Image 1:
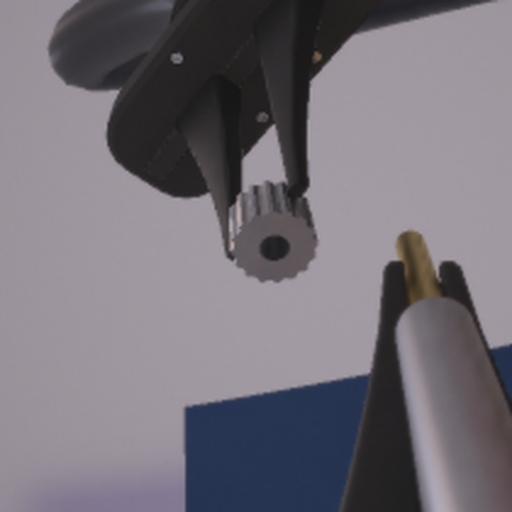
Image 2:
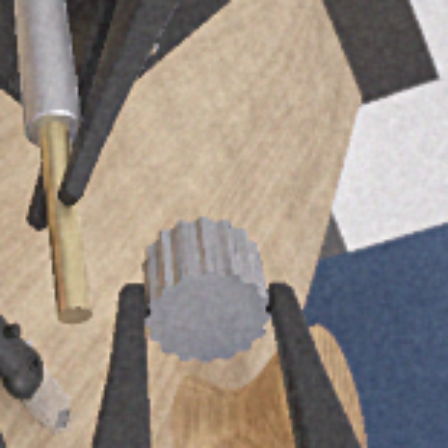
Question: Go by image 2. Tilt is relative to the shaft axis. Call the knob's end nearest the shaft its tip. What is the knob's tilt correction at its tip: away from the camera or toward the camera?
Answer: The tip needs 18° toward the camera.
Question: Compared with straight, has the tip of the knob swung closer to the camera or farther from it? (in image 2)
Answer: farther
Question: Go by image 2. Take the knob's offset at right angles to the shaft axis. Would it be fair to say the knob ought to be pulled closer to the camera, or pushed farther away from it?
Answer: pushed
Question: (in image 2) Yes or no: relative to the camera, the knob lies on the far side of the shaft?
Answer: No
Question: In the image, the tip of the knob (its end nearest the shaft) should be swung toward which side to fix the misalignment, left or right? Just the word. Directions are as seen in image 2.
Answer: left
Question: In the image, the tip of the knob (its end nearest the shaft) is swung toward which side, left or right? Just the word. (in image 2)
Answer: right
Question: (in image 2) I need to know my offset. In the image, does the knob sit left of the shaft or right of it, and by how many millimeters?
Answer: Right of it, 25.4 mm
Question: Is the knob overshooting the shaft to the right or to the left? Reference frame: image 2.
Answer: right
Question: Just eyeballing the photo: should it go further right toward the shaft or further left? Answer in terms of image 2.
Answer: It should go further left.
